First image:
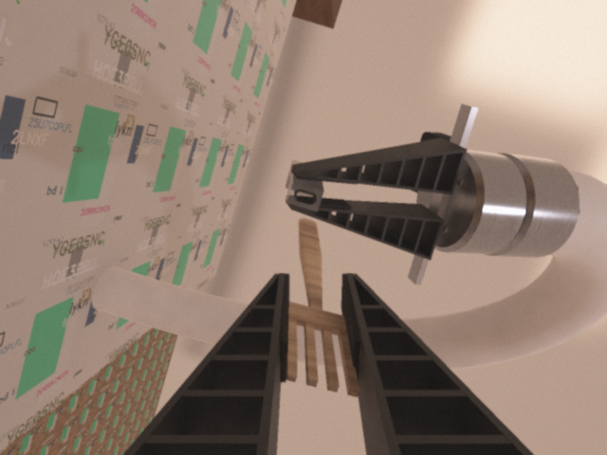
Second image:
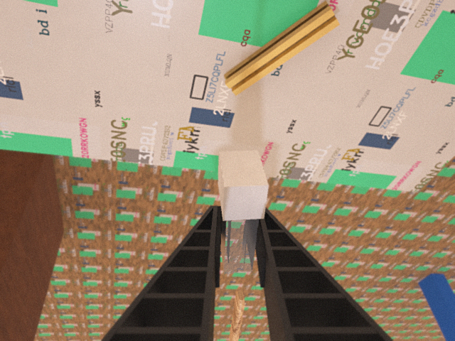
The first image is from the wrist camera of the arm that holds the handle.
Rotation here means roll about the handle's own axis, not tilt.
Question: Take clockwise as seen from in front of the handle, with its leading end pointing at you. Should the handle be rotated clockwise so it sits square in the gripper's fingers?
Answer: Yes

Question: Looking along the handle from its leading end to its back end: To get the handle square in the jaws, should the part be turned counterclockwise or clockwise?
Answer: Clockwise

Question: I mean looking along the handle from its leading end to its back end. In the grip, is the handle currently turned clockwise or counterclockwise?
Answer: Counterclockwise
